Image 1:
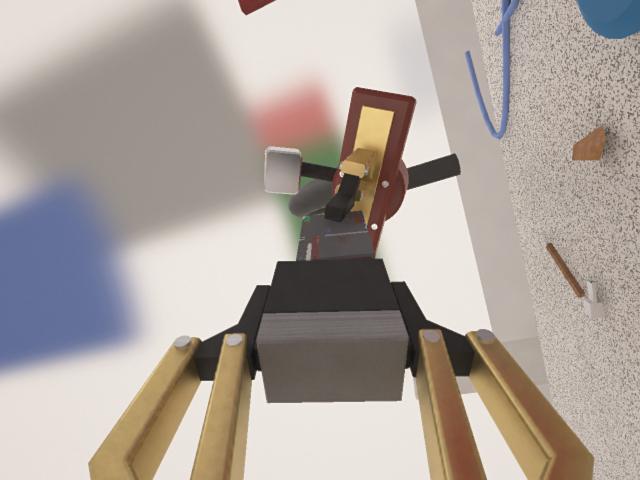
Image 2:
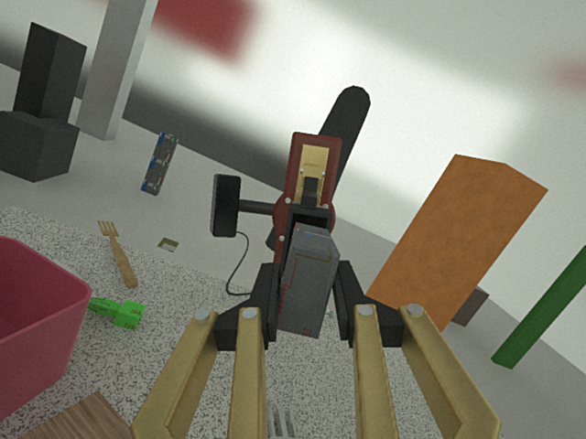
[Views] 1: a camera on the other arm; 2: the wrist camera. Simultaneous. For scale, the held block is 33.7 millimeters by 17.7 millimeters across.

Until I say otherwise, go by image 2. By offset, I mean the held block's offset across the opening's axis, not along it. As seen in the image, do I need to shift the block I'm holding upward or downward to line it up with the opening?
upward

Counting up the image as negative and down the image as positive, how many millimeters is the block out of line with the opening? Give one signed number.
+3.0 mm

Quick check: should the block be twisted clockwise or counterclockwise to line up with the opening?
counterclockwise

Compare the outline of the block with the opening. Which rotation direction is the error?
Clockwise

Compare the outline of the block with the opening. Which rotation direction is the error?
Clockwise

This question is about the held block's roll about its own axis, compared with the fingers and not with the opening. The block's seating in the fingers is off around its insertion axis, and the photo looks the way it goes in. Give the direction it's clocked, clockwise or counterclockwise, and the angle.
clockwise, 16°

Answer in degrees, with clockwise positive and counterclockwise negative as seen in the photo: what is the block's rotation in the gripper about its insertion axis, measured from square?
+16°

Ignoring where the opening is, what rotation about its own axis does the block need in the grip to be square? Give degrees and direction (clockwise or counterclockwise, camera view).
16° counterclockwise
